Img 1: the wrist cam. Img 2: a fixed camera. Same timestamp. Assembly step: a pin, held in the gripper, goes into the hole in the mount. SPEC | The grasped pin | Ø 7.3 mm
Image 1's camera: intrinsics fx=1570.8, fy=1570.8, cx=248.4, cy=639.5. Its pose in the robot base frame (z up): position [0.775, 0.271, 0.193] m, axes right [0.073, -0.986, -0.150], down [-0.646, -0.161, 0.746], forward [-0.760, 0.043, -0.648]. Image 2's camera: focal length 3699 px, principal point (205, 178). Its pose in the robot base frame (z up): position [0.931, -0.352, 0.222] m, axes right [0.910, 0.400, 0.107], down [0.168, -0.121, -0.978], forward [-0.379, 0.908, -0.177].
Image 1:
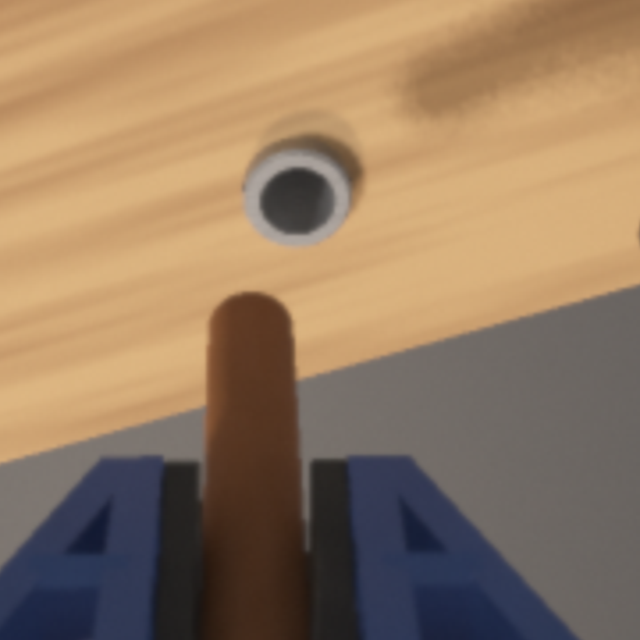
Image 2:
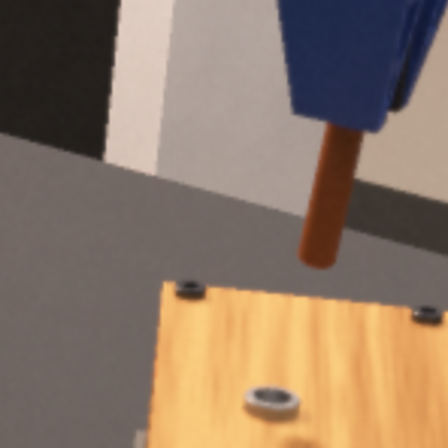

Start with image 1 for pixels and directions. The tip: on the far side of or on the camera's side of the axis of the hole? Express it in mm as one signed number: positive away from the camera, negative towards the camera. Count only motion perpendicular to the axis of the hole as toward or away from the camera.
-3.9
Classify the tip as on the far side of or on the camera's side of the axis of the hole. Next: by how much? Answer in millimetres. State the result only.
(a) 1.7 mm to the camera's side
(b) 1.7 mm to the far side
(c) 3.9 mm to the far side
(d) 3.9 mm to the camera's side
d
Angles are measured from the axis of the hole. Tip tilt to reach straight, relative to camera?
5.4° toward the camera.
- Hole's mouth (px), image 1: (297, 201)
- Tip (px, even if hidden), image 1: (250, 326)
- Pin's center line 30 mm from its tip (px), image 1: (254, 540)
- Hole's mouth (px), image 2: (272, 396)
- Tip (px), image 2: (315, 262)
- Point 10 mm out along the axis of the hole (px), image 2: (278, 347)
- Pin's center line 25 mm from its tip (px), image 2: (343, 139)
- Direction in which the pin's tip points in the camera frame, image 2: [-0.19, 0.91, 0.36]
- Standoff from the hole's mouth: 26.4 mm
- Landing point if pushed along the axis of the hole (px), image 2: (299, 392)
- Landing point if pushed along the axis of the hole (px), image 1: (250, 166)
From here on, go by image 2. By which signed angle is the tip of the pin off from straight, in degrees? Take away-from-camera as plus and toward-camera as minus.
+1.9°
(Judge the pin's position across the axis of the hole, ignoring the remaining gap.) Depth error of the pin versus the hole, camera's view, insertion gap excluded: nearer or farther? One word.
farther
